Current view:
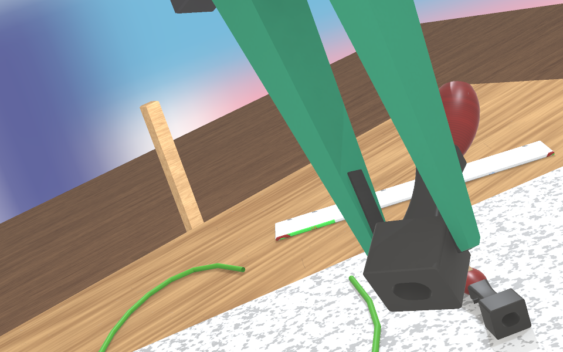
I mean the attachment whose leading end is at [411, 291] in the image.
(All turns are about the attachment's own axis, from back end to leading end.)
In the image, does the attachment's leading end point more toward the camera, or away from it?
Toward

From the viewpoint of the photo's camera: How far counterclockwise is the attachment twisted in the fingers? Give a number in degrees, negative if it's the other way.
-28

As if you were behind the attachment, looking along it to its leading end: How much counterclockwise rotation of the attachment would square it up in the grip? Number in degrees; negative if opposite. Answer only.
-28
